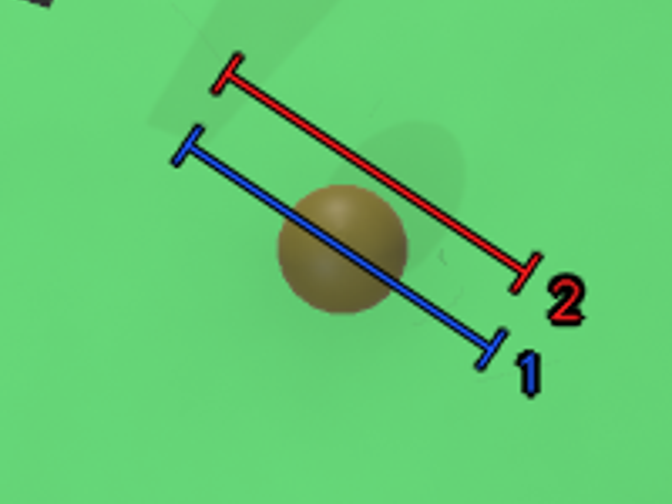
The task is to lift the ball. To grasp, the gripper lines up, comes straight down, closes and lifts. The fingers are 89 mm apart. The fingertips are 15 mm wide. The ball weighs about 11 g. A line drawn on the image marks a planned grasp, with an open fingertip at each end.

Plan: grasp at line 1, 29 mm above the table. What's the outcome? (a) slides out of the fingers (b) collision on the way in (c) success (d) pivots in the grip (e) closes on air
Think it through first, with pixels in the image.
Open fingertips: (187, 145) and (491, 349)
Way in: clear.
The fingers overlap it by 3 mm from their tips.
They meet a corner or a slope.
That's too steep for friction to hold.
Answer: a
